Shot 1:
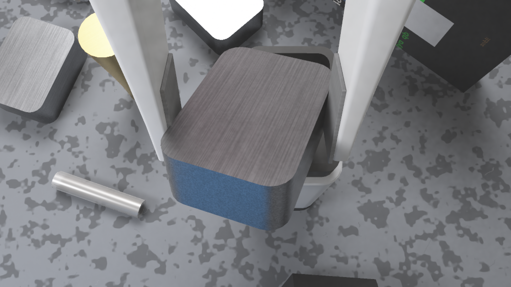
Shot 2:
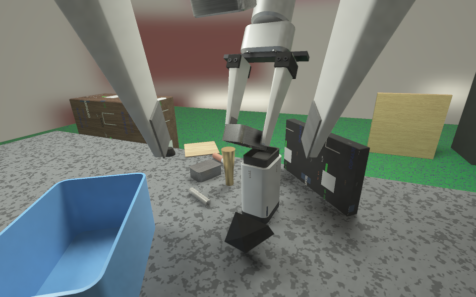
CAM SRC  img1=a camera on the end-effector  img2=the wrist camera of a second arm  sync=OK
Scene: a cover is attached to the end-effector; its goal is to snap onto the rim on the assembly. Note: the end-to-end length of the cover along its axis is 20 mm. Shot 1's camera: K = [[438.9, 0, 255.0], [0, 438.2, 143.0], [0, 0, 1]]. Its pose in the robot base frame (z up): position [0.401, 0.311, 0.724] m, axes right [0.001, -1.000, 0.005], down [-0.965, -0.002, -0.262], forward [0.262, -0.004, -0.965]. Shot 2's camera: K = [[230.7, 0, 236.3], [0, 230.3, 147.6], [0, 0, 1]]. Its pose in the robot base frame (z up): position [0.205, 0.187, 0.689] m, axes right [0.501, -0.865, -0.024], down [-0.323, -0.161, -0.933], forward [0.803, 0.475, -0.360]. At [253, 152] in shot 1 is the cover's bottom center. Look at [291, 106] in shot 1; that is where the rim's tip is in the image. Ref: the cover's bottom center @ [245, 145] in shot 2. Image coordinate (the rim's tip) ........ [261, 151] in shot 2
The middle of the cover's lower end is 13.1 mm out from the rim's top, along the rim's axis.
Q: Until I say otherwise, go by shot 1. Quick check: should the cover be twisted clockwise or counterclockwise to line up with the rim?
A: counterclockwise

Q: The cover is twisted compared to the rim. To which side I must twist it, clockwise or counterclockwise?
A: Counterclockwise

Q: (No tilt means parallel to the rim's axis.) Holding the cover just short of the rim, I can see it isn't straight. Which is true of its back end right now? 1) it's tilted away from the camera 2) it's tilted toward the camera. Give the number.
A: 1

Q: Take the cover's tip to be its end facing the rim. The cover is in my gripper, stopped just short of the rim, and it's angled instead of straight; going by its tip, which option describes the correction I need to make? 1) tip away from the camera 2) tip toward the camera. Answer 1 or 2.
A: 1

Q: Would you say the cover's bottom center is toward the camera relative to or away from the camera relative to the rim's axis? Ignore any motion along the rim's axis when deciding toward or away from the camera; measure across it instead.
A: toward

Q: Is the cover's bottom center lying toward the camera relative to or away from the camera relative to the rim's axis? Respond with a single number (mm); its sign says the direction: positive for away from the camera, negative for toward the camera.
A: -22.0

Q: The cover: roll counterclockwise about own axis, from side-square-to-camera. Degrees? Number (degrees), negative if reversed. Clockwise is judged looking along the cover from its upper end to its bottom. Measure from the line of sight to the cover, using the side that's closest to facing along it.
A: -21

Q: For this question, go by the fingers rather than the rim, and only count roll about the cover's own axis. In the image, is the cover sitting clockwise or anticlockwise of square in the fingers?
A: clockwise

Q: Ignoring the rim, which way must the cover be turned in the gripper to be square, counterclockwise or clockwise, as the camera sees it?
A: It must be turned counterclockwise in the gripper.

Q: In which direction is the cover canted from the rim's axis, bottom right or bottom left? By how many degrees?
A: 4° right

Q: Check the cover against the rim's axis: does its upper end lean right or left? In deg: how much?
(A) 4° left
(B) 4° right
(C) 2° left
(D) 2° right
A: A

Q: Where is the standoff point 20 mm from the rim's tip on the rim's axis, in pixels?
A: [296, 84]

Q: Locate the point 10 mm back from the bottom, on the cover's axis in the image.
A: [253, 130]

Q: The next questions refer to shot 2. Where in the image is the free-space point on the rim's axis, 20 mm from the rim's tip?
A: [262, 136]

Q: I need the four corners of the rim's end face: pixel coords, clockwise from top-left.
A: [241, 155], [258, 144], [280, 147], [266, 160]

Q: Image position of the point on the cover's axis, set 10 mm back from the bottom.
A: [246, 137]

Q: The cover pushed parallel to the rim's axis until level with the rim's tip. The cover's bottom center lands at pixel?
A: [245, 155]

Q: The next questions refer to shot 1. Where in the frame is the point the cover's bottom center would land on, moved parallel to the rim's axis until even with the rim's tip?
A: [253, 162]
